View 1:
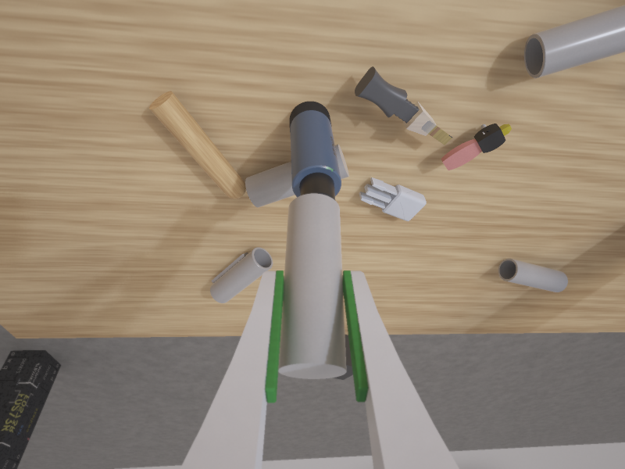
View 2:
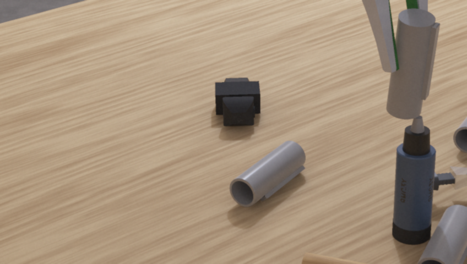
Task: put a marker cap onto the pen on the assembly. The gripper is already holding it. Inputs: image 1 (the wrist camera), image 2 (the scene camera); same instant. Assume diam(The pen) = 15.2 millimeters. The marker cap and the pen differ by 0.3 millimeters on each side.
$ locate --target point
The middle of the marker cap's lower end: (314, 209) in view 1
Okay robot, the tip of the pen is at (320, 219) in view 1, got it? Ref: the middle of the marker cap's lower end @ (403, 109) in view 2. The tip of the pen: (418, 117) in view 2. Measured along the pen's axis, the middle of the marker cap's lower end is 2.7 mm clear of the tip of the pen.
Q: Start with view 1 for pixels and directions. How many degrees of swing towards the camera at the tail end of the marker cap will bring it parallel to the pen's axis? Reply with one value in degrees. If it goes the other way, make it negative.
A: 8.1
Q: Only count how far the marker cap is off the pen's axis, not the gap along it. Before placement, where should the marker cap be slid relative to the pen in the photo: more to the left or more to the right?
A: It should be slid more to the right.
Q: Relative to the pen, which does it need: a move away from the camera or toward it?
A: away
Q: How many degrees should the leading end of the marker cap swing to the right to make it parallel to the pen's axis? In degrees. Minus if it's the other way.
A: -4.7
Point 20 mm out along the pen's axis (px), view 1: (324, 259)
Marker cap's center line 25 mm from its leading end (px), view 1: (313, 269)
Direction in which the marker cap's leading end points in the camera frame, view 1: [0.01, -0.83, 0.56]
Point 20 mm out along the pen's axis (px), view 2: (420, 83)
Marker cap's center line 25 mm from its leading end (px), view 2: (409, 71)
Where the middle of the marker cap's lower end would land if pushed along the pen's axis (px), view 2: (403, 114)
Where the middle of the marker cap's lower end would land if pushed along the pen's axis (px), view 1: (313, 204)
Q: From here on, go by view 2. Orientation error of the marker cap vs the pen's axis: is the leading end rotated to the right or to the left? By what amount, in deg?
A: Left, 4.4°
